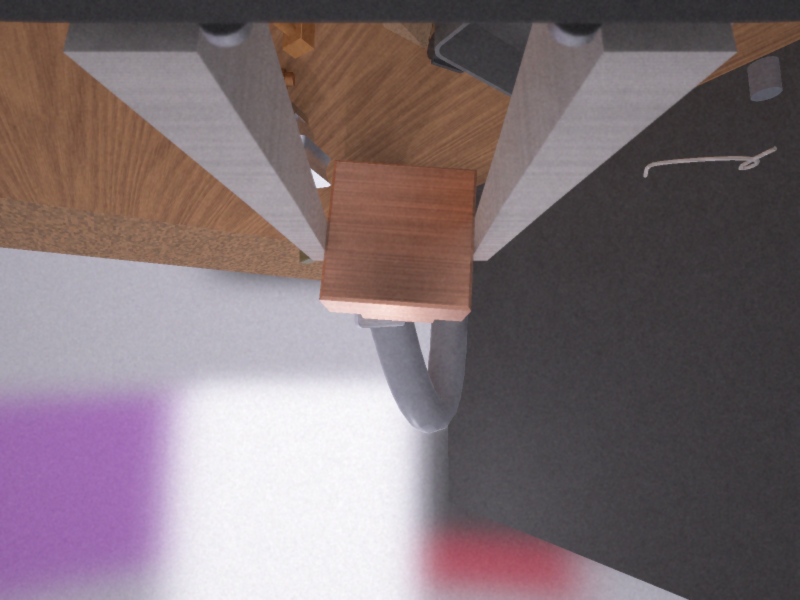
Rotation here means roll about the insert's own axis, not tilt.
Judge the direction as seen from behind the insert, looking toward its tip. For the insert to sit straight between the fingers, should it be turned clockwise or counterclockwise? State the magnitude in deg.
counterclockwise, 4.2 degrees
